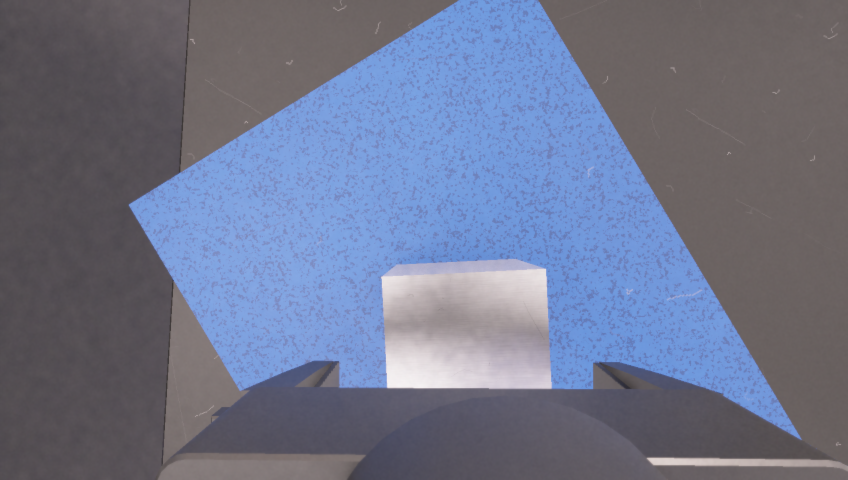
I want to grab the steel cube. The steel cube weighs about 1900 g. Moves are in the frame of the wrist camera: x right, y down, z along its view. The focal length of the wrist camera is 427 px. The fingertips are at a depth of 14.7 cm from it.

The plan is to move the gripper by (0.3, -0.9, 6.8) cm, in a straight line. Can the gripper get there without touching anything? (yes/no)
no

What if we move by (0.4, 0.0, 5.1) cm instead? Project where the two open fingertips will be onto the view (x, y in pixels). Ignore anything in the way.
(369, 345) and (557, 345)
